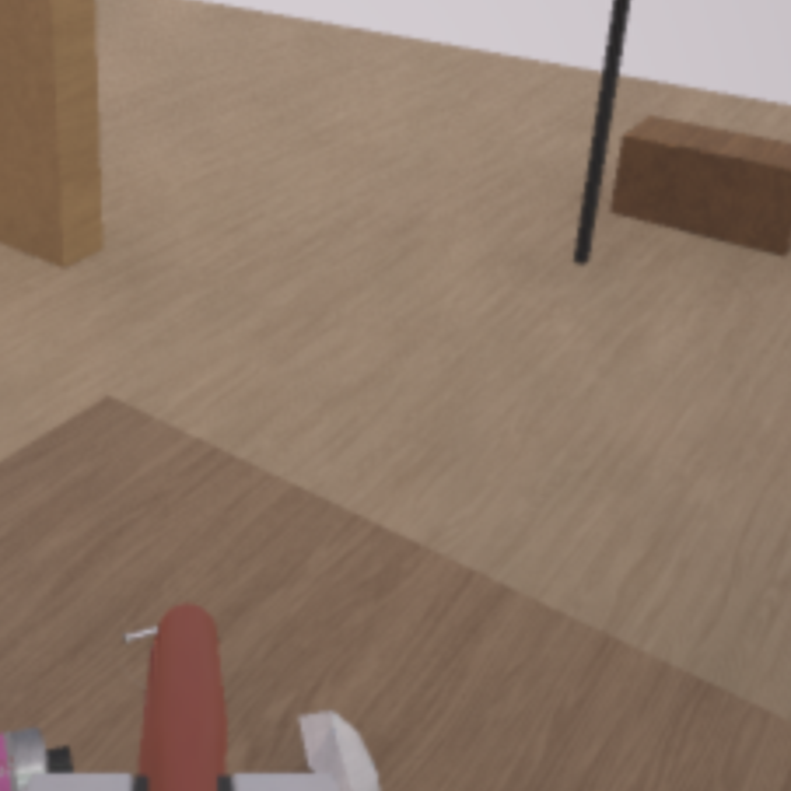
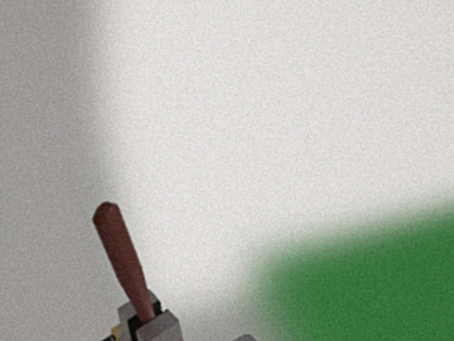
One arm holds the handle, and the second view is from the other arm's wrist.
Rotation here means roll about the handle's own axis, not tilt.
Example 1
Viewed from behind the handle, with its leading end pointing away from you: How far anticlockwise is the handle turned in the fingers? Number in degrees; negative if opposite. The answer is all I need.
-17
